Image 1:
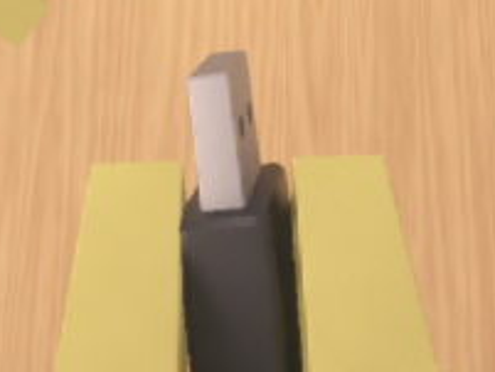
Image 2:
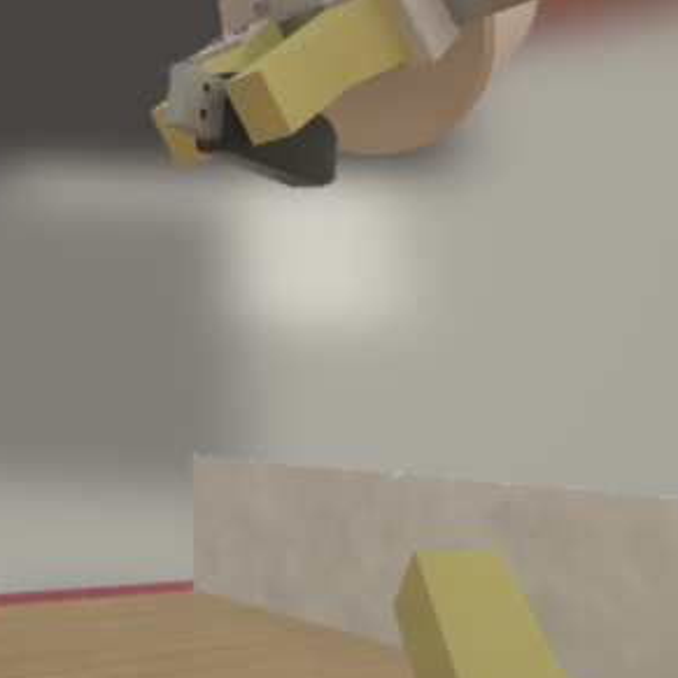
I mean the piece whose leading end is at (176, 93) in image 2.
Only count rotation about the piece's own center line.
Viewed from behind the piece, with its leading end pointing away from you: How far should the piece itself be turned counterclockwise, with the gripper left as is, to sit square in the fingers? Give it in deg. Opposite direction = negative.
-10

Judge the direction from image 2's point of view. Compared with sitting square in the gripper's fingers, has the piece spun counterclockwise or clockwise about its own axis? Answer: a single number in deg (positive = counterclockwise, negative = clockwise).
-10

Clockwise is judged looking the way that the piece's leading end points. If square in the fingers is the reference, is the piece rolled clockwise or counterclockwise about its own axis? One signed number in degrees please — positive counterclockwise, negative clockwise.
+10

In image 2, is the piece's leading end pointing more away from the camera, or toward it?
toward
